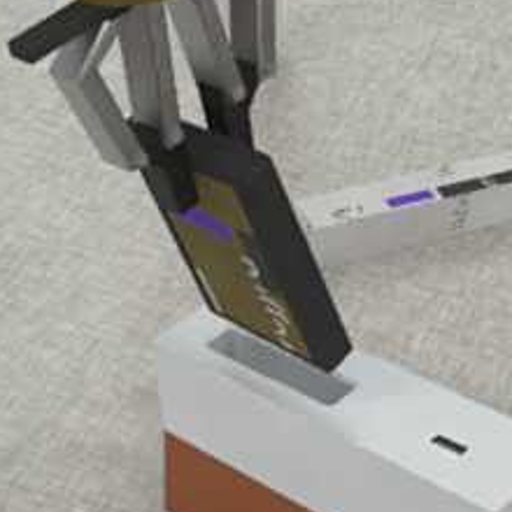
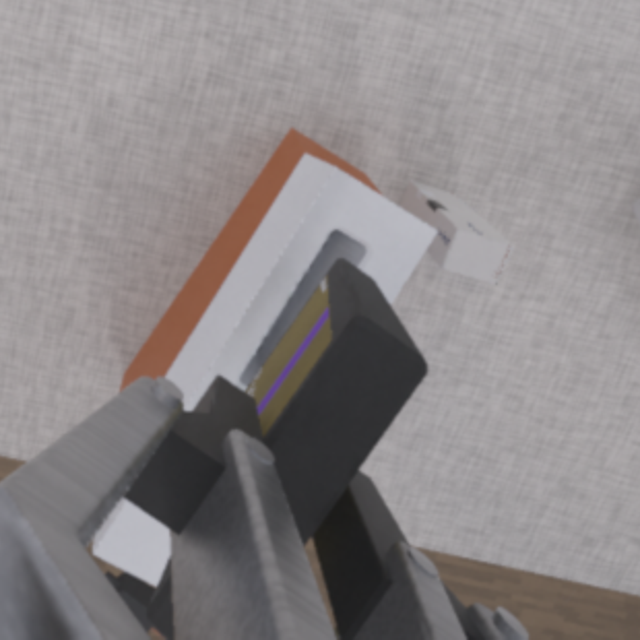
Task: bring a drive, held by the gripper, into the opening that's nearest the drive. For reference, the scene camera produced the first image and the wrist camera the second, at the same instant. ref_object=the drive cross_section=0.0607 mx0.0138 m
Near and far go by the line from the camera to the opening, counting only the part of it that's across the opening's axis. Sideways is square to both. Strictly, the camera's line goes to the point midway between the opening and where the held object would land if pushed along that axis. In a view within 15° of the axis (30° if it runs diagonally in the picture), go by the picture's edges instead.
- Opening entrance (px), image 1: (277, 362)
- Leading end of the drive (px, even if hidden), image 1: (279, 330)
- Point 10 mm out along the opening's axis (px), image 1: (275, 340)
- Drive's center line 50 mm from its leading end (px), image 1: (235, 236)
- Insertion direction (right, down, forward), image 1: [0.16, 0.88, 0.46]
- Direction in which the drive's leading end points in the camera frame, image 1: [0.38, 0.71, 0.59]
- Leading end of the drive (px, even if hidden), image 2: (301, 349)
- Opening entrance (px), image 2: (304, 316)
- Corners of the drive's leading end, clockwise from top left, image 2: (340, 260), (372, 282), (262, 439), (232, 415)
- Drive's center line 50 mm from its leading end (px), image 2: (295, 402)
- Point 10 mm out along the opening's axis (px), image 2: (311, 327)
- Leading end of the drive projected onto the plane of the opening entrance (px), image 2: (288, 326)
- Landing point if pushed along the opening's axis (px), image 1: (284, 372)
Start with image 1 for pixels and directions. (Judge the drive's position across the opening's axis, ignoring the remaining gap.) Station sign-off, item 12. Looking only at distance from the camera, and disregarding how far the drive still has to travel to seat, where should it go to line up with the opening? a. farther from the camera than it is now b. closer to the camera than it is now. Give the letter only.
a
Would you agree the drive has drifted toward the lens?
Yes
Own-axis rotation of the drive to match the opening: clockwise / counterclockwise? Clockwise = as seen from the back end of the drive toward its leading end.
Counterclockwise
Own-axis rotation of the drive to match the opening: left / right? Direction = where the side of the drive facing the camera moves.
Right
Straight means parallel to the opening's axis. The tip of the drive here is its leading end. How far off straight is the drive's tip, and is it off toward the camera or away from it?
12°, away from the camera
